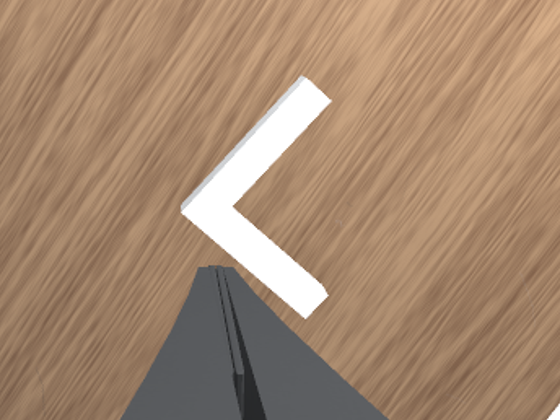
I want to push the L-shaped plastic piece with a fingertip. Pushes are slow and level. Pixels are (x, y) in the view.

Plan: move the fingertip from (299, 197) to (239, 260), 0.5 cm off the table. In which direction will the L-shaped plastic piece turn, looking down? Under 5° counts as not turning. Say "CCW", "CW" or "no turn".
CW
